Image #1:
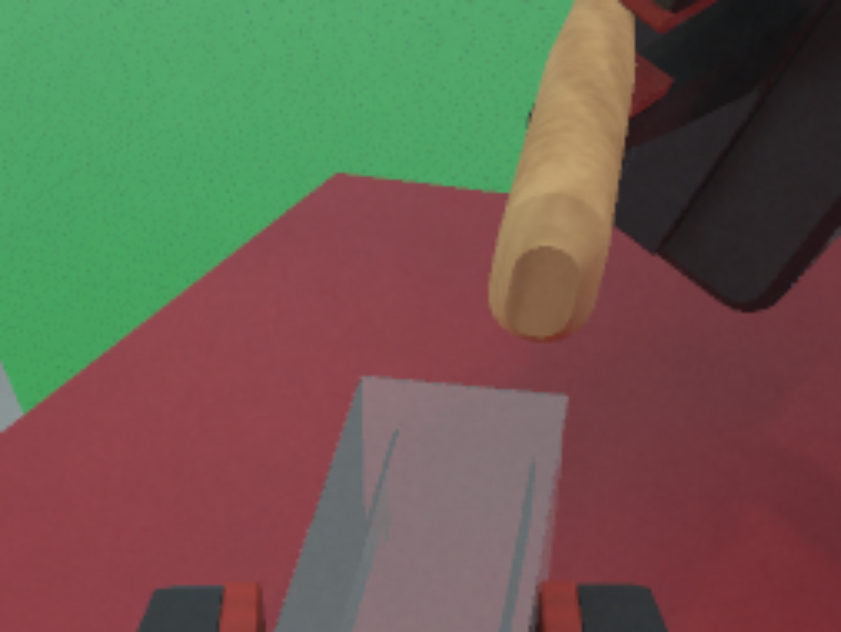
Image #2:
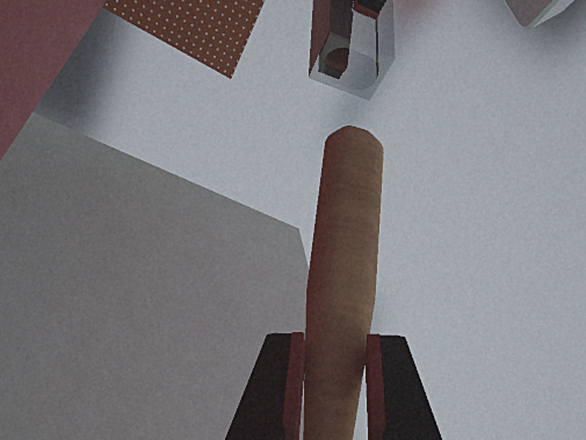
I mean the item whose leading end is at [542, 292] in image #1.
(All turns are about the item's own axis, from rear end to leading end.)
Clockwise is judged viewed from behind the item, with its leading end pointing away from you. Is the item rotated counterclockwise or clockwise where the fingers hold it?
Clockwise
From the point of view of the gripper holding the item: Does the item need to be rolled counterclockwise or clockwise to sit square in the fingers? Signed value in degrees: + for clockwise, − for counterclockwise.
-17
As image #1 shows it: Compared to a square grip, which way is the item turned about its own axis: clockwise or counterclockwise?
Counterclockwise
